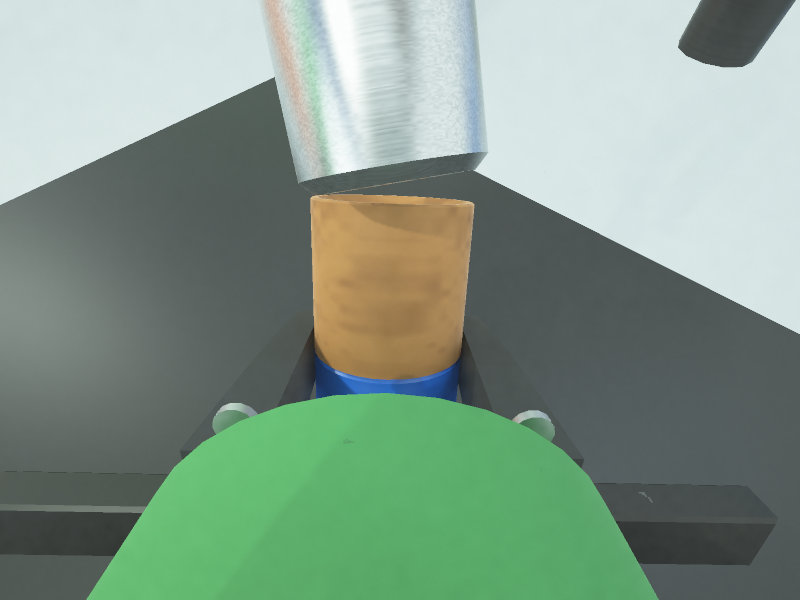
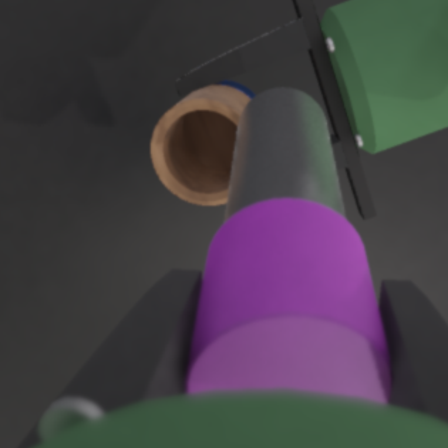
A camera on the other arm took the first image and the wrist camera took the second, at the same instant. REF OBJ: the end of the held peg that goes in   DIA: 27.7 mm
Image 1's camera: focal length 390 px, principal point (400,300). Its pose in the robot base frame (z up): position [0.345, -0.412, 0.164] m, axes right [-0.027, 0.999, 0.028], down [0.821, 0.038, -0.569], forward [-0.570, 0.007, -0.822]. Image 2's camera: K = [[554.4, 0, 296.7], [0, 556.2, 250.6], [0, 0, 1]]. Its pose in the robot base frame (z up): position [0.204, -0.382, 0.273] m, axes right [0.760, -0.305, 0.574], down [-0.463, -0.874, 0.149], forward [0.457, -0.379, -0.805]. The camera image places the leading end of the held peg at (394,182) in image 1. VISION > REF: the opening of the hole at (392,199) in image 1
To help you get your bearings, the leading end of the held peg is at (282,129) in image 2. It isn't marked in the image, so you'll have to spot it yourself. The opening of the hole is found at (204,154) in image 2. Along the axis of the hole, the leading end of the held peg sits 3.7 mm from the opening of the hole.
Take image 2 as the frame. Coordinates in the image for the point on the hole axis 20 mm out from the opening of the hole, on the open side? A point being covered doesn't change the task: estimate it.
(193,171)

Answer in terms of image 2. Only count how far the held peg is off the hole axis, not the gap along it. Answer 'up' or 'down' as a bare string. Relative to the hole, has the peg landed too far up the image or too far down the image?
up

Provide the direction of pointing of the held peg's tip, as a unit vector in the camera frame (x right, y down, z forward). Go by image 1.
[0.15, 0.95, 0.28]

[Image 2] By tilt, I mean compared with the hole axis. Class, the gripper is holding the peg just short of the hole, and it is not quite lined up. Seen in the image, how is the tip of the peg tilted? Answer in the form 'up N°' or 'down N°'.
up 11°

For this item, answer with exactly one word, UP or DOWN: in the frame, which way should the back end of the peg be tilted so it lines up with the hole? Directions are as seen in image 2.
UP

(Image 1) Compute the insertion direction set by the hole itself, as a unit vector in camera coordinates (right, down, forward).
[-0.04, 0.95, 0.30]

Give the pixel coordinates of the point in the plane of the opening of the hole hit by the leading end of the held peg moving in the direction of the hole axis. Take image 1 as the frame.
(394,208)

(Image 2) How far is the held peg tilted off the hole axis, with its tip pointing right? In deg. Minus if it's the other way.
-3

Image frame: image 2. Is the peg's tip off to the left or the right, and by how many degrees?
The left, 3°

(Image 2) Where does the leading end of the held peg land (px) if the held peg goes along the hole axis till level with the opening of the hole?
(283,126)

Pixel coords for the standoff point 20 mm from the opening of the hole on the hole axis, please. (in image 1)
(396,97)

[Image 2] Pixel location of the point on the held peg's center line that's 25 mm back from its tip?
(283,164)

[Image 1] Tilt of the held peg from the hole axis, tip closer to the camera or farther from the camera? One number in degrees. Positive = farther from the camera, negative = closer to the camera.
-1
